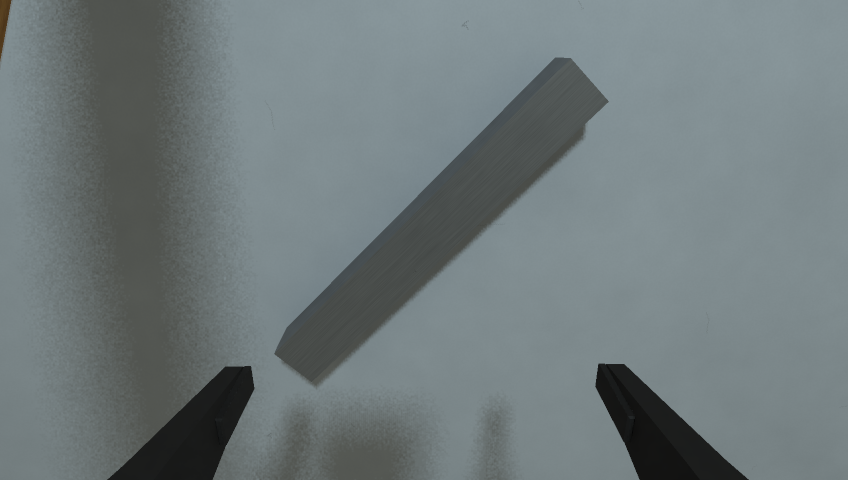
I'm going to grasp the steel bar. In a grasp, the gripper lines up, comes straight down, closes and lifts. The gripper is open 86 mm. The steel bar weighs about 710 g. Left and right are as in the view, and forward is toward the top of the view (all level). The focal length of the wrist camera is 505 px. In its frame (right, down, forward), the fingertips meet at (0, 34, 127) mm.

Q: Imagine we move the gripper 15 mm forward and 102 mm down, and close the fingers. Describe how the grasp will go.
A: It swings in the fingers, since they grip too far from its center of mass.

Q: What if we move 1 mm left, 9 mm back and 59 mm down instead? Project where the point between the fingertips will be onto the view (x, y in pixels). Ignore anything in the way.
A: (421, 297)

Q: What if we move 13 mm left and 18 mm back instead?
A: (377, 433)
